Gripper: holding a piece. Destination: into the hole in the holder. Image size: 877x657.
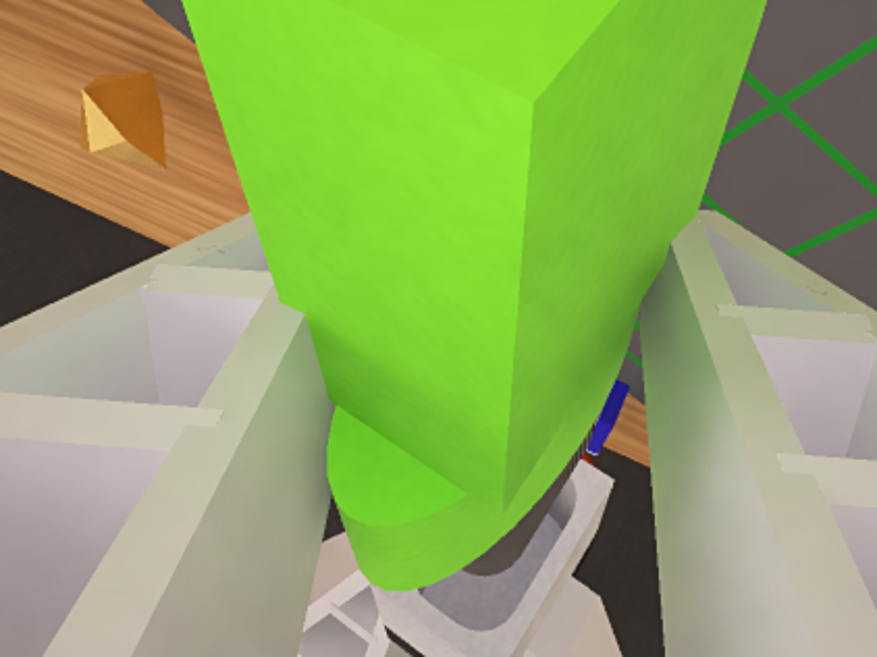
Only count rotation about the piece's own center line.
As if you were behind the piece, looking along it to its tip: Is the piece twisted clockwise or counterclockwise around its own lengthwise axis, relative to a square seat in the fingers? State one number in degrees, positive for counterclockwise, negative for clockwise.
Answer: -30
